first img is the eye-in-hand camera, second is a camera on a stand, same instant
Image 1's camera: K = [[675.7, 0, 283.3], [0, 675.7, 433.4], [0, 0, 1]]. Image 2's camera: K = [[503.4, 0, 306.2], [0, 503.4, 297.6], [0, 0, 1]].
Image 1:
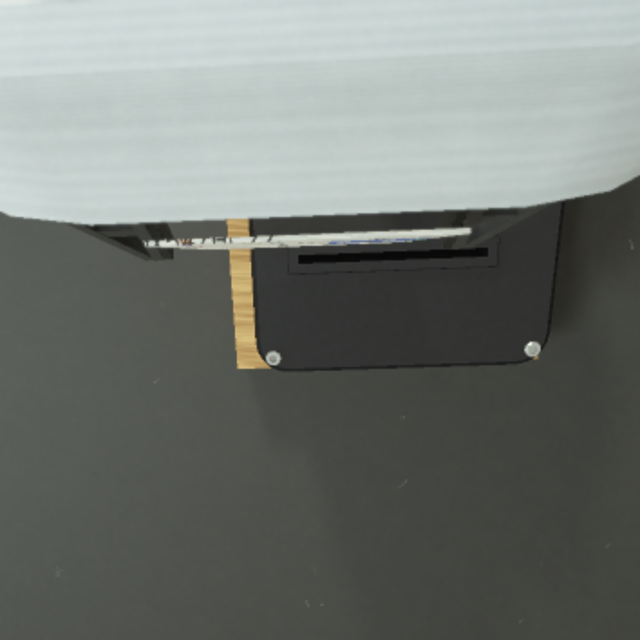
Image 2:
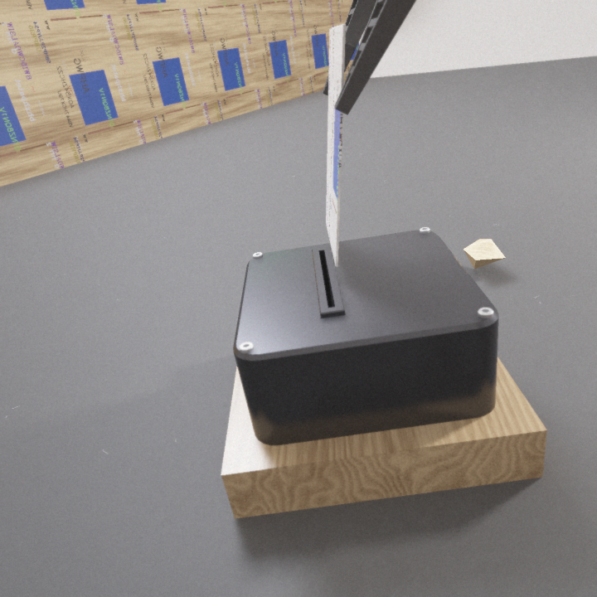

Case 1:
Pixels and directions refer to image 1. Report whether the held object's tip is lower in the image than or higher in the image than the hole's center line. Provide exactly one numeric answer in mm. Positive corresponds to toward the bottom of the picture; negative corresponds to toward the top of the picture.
-3.7
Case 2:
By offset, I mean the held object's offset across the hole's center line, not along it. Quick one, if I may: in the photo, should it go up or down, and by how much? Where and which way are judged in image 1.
Down, 3.7 mm
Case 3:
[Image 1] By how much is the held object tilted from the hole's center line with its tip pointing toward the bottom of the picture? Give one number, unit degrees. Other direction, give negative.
8
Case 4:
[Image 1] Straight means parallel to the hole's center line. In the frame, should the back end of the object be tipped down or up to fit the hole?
down
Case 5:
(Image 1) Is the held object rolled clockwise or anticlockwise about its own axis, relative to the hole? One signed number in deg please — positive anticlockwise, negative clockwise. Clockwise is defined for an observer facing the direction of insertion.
0
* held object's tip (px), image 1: (306, 244)
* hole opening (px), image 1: (392, 255)
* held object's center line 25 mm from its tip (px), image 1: (306, 243)
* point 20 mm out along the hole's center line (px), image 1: (402, 267)
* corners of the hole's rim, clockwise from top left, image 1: (297, 255), (488, 247), (487, 256), (298, 264)
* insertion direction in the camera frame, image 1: [0.02, -0.40, 0.92]
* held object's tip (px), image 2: (331, 243)
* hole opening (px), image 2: (326, 275)
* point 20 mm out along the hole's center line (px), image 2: (319, 229)
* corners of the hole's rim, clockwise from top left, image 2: (318, 250), (324, 249), (335, 306), (328, 307)
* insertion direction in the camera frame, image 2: [0.14, 0.88, 0.46]
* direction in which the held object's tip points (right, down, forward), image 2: [0.00, 0.89, 0.45]
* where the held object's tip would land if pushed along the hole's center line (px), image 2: (332, 250)
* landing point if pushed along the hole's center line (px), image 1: (306, 242)
